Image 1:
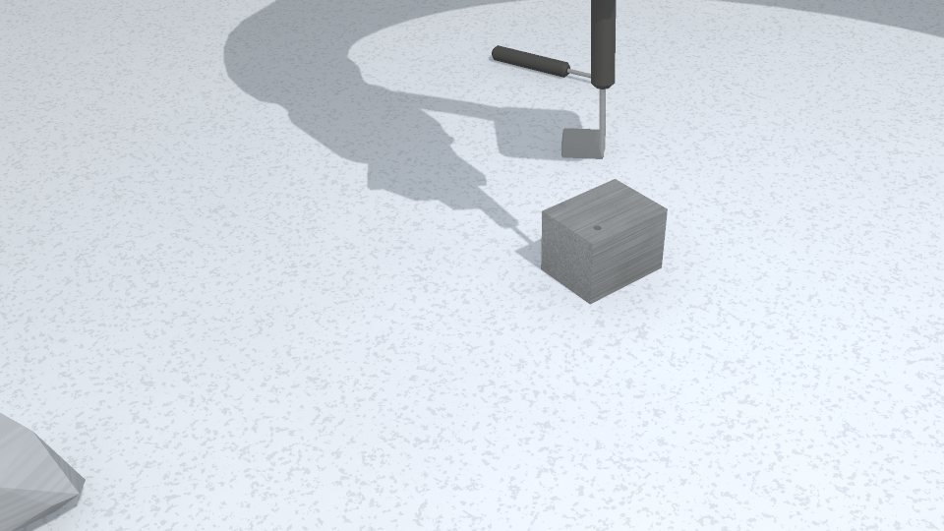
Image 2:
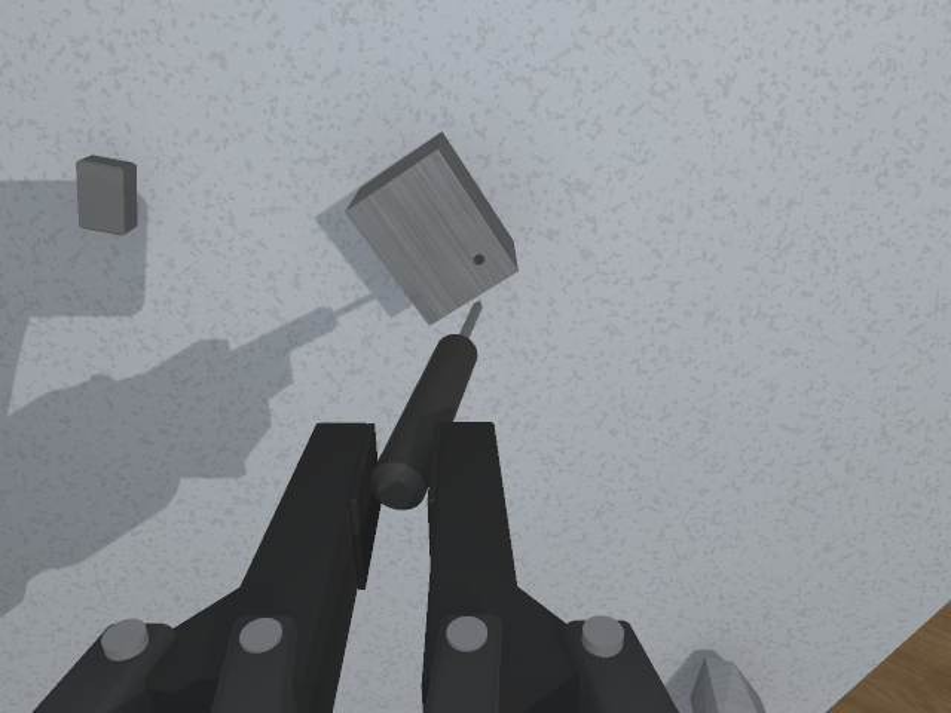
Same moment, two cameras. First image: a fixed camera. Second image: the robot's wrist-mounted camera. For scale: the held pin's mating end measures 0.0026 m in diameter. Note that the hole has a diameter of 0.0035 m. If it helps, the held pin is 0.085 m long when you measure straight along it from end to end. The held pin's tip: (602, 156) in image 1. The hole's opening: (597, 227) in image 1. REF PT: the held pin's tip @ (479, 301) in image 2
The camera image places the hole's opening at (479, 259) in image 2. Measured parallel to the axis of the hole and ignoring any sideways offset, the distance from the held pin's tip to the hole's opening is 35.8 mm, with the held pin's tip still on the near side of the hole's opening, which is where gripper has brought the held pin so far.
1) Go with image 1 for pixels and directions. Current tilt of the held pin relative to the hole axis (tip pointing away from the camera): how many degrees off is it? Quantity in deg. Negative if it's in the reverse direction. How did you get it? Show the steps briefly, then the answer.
If it were straight, the held pin would be seen about 60° from end-on
It's seen about 70° from end-on
Its rear end leans 70 - 60 = 10° away from the camera, so its tip points towards the camera
So: -10
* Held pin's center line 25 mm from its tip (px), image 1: (602, 99)
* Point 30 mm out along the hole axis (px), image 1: (600, 168)
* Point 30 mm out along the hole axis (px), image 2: (479, 294)
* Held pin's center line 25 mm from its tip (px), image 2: (462, 340)
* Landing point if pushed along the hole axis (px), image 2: (479, 258)
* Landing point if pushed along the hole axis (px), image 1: (598, 227)
